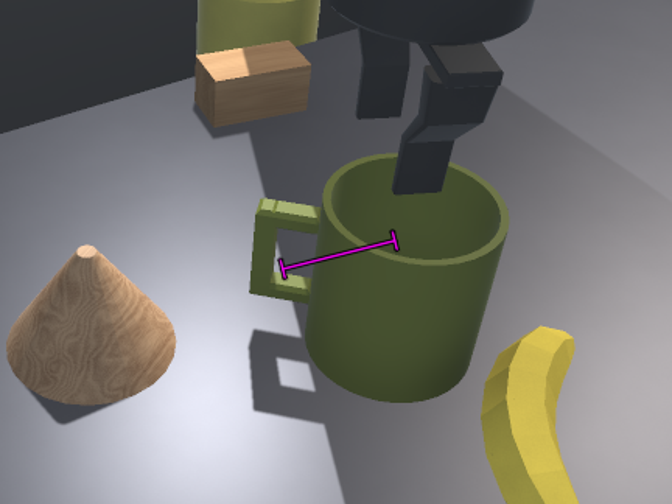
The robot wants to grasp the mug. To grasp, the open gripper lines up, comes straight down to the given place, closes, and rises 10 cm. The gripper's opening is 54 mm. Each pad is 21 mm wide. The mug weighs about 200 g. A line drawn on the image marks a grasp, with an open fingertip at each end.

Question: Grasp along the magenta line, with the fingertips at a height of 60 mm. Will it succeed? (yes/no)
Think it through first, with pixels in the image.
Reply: Open fingertips: [282, 269] and [394, 240]
Way in: clear.
The fingers overlap it by 20 mm from their tips.
Width at the pads: 5 mm
Once gripped, the pads press on it about 10° from head-on.
Weight: about 200 g
Center of mass: [385, 285], 32 mm horizontally from the middle of where it's gripped
The pads can hold that.
Answer: yes
